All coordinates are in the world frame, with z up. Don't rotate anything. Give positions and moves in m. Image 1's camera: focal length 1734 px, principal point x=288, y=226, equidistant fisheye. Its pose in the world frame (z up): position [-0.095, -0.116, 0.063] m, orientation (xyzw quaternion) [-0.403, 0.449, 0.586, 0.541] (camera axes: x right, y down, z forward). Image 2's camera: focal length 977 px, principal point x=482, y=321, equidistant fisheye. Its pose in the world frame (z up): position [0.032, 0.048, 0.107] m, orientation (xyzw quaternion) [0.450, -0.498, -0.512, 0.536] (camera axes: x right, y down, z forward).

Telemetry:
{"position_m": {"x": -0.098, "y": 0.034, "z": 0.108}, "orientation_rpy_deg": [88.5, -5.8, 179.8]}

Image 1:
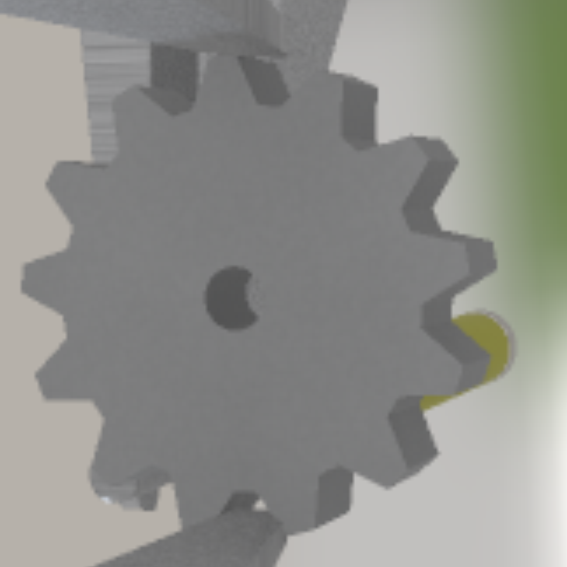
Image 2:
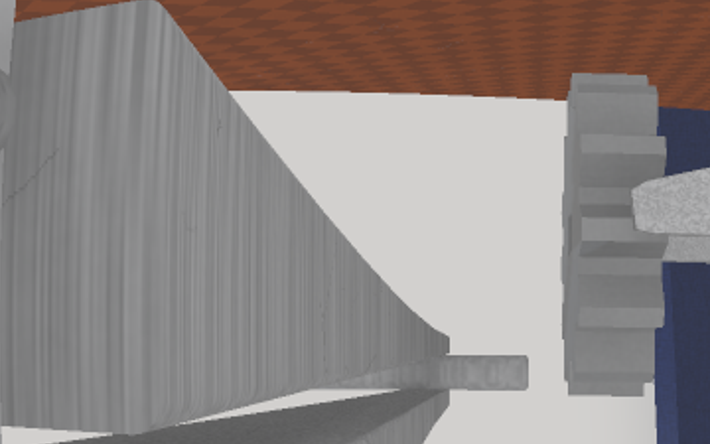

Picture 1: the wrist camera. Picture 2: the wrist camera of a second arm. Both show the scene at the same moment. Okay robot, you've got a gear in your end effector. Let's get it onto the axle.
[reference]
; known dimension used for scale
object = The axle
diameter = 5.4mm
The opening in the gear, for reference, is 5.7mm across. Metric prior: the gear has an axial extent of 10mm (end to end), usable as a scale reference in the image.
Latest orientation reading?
[88.5, -5.8, 179.8]
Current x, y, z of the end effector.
{"x": -0.098, "y": 0.034, "z": 0.108}
